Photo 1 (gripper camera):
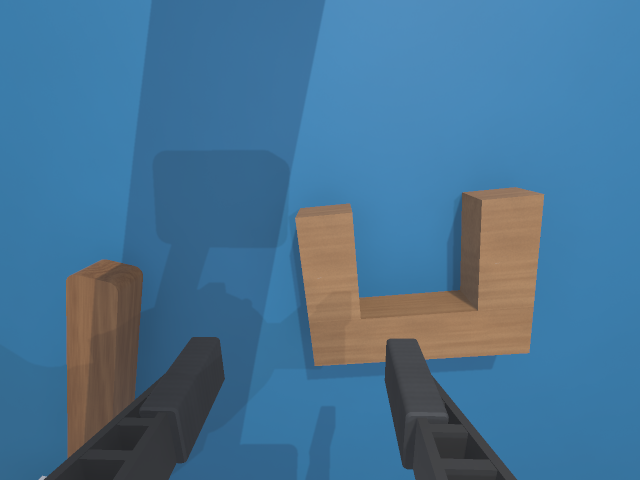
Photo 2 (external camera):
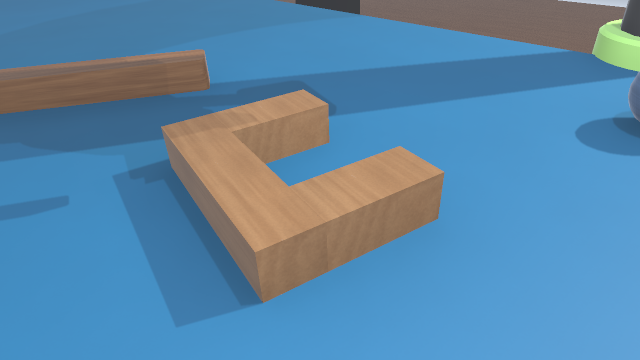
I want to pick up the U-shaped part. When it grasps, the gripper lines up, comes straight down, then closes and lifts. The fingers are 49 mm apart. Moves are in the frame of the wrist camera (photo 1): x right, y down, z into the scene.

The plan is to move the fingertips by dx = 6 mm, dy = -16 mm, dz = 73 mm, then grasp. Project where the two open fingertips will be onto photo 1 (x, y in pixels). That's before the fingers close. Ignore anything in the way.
[276, 277] and [369, 276]

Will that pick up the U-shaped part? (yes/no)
yes
